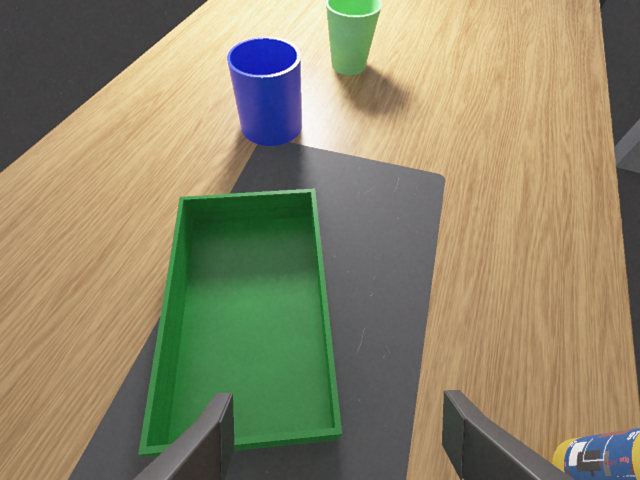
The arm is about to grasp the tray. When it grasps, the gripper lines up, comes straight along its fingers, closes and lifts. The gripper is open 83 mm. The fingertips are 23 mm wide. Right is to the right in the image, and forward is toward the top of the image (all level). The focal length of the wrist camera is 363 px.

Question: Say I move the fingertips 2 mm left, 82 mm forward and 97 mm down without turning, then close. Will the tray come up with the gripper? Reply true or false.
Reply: false
